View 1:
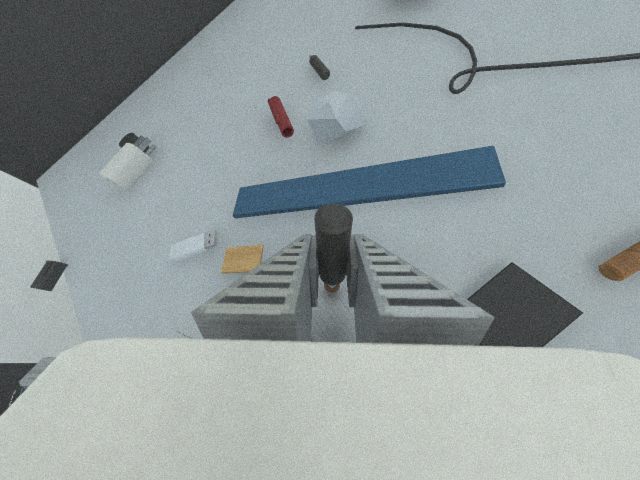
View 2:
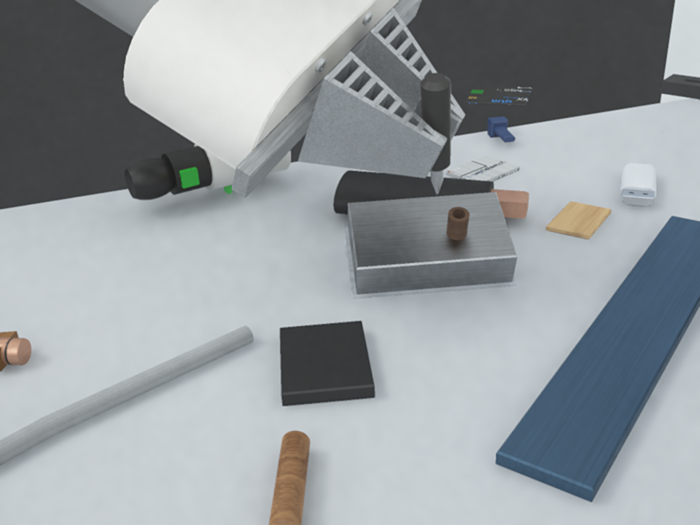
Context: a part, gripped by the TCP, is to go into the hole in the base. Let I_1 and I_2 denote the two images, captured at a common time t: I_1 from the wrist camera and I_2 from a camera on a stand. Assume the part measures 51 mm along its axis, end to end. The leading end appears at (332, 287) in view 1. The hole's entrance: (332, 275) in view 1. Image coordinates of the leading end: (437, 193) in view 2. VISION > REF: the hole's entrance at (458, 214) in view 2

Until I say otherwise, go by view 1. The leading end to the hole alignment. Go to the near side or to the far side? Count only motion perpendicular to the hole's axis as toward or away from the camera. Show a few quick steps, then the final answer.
View 1: leading end at (332, 287), hole at (332, 275)
View 2: leading end at (437, 193), hole at (458, 214)
Let g be the gap along the axis, d the offset away from view 1's camera, and s the offset to the right in view 1
s ≈ 0.0 mm
In view 1 it looks -5.3 mm out along the axis: 0.48 g + 0.87 d = -5.3
In view 2 it looks 6.9 mm out along the axis: 0.73 g - 0.23 d - 0.64 s = 6.9
Solving: g = 6.4 mm, d = -9.6 mm
Answer: far side
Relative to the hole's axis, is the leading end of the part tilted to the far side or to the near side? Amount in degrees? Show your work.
If it were straight, the part would be seen about 26° from end-on
It's seen about 22° from end-on
Its rear end leans 26 - 22 = 4° to the near side, so its leading end points to the far side
Answer: 4° to the far side
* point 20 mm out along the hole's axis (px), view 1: (332, 251)
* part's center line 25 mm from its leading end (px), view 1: (332, 260)
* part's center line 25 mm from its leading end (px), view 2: (436, 140)
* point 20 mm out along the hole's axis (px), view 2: (463, 174)
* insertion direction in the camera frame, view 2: [0.01, 0.68, 0.73]
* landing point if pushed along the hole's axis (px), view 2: (436, 205)
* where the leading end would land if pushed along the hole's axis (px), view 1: (332, 294)
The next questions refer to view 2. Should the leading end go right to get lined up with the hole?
yes
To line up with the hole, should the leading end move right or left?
right
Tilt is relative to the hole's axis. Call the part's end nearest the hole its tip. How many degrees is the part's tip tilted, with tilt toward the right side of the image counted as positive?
4°
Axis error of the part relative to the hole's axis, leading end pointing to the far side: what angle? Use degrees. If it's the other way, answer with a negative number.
-1
